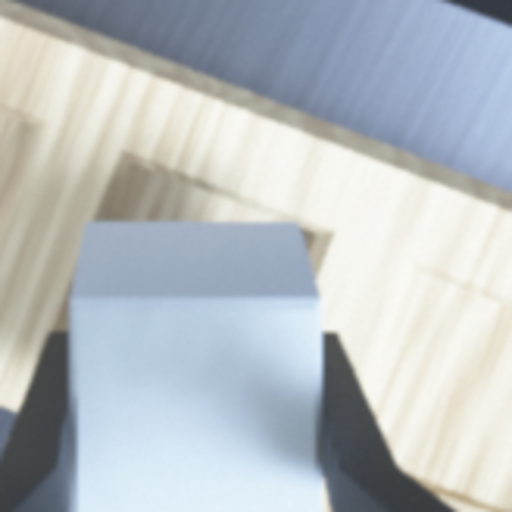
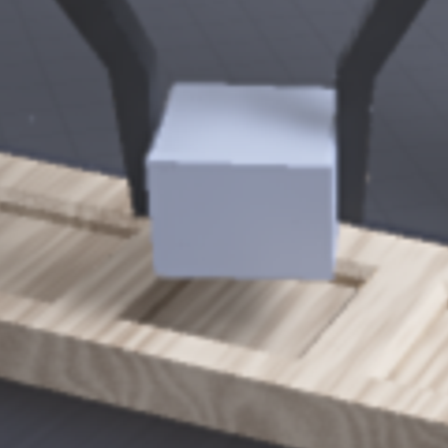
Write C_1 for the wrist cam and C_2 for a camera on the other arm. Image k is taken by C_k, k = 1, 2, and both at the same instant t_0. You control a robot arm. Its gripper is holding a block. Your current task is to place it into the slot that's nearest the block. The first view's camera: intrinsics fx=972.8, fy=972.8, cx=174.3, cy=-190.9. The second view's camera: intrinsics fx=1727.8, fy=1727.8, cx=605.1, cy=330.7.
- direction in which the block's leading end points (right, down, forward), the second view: [-0.07, 0.85, 0.52]
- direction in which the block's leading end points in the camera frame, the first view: [-0.01, 0.00, 1.00]
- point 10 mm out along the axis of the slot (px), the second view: (250, 241)
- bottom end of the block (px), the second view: (253, 239)
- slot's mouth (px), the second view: (252, 291)
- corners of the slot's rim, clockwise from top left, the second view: (131, 315), (215, 237), (366, 269), (293, 352)
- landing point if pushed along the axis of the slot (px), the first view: (190, 289)
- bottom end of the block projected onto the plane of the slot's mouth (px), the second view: (255, 288)

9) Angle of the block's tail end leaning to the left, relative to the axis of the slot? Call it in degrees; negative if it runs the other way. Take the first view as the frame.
0

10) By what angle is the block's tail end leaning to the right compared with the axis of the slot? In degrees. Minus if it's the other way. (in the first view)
0
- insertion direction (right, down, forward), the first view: [0.00, 0.00, 1.00]

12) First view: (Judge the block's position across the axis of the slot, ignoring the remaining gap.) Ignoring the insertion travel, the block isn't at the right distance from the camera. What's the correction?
Move it farther from the camera.

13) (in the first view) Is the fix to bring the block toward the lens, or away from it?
Away from the lens, 1.2 mm.
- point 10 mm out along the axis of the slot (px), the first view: (188, 334)
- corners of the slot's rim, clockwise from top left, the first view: (128, 166), (318, 239), (246, 428), (56, 356)
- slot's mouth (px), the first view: (187, 297)

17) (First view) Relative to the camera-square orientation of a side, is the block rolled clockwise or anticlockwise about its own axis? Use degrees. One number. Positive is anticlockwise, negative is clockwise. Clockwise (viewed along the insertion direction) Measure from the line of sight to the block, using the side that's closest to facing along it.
-2
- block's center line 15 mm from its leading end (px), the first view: (194, 389)
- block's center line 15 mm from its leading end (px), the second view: (250, 161)

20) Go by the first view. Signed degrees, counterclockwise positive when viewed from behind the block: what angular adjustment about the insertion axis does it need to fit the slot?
-21

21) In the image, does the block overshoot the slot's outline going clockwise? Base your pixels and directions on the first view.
No.
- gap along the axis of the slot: 9.6 mm
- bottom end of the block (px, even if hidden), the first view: (191, 323)

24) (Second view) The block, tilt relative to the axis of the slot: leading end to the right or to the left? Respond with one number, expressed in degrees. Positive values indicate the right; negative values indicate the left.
0

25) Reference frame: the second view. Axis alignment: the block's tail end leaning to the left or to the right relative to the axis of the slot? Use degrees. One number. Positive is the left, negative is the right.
0
